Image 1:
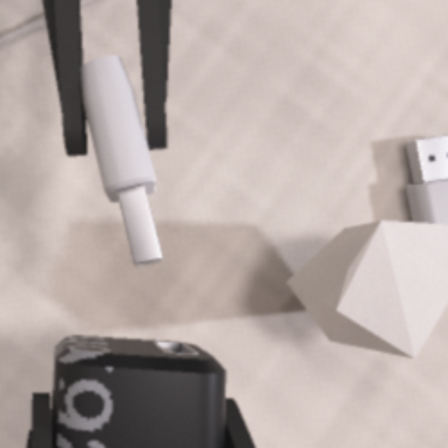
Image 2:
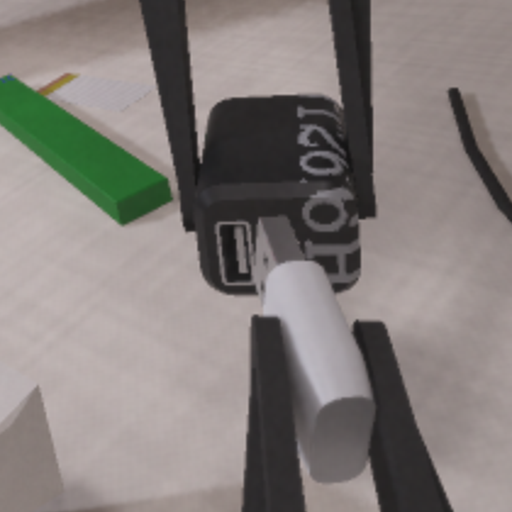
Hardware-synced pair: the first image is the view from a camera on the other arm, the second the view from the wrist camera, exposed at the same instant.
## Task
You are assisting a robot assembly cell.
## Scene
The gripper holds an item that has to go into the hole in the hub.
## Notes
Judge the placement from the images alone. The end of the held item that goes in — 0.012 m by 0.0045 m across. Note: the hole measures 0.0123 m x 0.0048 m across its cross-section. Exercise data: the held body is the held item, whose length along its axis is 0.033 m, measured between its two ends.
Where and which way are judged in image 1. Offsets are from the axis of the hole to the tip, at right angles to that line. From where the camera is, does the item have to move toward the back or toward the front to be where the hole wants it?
back
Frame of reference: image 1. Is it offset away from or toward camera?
Toward
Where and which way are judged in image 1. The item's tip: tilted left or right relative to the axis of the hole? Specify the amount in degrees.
right, 15°
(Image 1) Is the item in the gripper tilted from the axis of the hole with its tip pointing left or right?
right
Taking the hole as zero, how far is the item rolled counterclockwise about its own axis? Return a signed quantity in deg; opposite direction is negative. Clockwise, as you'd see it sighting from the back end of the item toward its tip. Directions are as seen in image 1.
-8
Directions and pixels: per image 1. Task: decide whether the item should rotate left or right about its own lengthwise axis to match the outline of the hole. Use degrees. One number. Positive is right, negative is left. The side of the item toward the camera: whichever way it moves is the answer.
8
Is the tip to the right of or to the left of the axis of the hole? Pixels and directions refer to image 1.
left
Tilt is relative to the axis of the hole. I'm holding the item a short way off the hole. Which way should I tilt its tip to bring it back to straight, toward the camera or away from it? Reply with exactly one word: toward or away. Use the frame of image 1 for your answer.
away
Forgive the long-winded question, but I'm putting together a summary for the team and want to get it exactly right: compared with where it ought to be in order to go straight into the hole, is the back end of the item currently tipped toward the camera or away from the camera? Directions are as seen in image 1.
Away
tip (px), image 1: (148, 263)
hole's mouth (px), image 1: (174, 347)
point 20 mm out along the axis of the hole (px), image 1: (178, 236)
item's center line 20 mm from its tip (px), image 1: (120, 147)
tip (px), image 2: (269, 247)
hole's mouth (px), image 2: (235, 253)
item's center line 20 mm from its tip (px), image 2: (308, 350)
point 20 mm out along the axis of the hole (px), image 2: (229, 336)
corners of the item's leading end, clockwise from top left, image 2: (257, 216), (287, 214), (280, 276), (252, 278)
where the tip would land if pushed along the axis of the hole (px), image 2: (270, 192)
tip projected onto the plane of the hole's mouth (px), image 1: (145, 356)
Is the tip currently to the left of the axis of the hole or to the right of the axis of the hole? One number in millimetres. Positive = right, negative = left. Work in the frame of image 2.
5.4
